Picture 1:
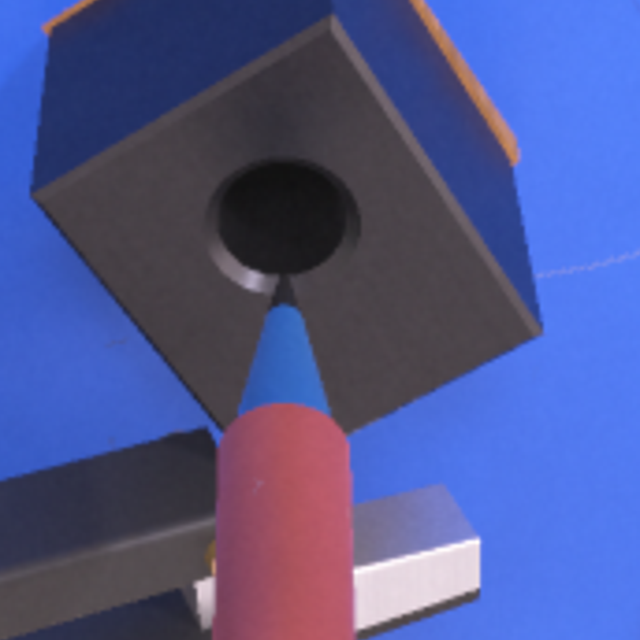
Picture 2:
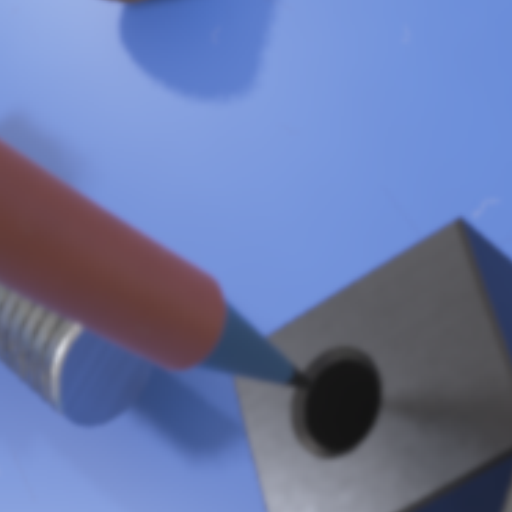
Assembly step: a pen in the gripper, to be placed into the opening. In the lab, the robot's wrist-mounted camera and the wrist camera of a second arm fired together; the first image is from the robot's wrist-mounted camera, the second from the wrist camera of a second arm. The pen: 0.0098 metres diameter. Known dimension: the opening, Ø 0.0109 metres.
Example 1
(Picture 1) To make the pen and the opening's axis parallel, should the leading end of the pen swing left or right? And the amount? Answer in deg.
1 degree left
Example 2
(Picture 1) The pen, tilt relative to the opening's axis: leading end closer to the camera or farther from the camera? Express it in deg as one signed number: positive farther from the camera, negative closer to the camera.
-3
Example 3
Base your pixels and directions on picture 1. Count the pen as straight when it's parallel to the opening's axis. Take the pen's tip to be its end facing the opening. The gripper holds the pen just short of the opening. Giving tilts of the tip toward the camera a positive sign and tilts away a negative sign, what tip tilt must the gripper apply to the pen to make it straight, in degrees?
-3°
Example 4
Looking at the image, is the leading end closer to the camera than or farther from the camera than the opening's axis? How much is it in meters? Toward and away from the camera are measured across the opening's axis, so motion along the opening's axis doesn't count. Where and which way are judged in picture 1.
0.0010 m farther
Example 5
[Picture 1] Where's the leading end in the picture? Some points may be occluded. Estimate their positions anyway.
(284, 279)
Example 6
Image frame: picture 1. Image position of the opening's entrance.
(282, 227)
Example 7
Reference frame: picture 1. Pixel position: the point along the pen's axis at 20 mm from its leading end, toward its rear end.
(284, 434)
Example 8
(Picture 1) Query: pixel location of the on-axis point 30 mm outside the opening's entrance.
(290, 440)
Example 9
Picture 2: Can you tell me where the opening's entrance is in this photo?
(335, 401)
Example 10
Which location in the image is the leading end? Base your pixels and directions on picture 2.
(310, 385)
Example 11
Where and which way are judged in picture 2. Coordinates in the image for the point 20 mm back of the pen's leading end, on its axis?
(200, 328)
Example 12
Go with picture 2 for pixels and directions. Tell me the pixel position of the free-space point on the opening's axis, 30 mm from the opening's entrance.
(162, 310)
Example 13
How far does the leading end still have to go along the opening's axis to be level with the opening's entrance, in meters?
0.0064 m
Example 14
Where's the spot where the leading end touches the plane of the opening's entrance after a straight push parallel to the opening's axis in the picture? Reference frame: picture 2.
(342, 402)
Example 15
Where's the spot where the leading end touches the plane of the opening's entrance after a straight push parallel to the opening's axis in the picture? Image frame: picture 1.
(282, 238)
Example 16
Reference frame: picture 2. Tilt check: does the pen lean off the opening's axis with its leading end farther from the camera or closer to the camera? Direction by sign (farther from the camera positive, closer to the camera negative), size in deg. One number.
3
